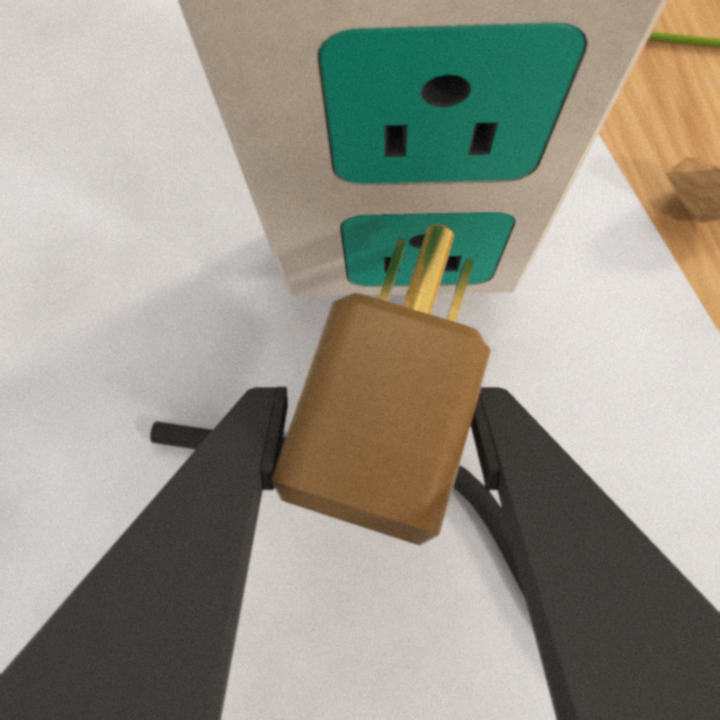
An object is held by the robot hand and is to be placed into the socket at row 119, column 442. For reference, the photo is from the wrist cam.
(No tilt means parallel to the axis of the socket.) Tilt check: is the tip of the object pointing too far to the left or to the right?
right
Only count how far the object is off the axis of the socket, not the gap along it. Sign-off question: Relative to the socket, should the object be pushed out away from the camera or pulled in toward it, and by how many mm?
In toward the camera, 27.4 mm
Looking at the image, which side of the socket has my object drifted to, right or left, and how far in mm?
Left, 1.6 mm
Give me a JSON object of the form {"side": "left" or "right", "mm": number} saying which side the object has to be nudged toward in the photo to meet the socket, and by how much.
{"side": "right", "mm": 1.6}
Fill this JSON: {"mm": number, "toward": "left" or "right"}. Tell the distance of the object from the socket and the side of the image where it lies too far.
{"mm": 1.6, "toward": "left"}
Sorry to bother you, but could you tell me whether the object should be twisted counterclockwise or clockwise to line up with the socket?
Counterclockwise
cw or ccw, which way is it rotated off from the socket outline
cw
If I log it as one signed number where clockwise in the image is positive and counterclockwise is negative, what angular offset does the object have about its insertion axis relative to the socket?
2°
